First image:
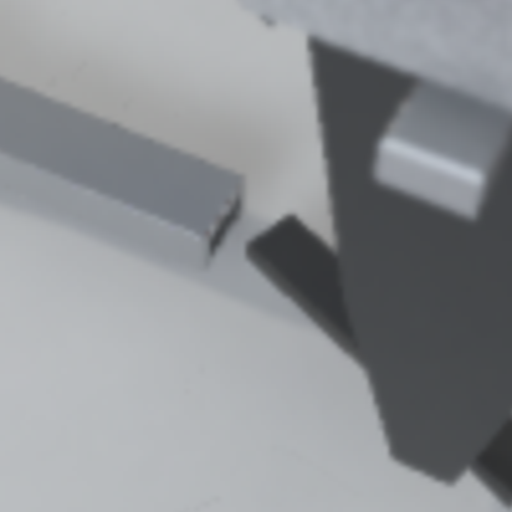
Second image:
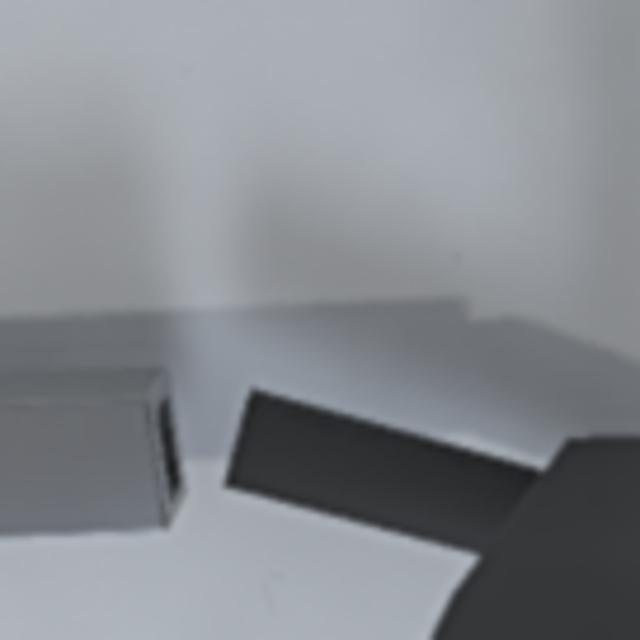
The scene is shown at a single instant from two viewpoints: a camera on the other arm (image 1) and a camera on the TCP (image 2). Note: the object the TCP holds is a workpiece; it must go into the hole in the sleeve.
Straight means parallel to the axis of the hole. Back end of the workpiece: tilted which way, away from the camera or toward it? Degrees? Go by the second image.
Away from the camera, 11.8°
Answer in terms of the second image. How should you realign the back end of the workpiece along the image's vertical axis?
Tilt it up
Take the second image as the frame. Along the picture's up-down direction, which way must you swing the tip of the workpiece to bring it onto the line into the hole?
Downward
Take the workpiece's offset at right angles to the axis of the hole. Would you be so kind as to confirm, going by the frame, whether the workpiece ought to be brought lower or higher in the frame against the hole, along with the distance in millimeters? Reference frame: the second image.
Lower, 1.0 mm
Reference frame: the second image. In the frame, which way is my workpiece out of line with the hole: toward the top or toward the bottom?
top
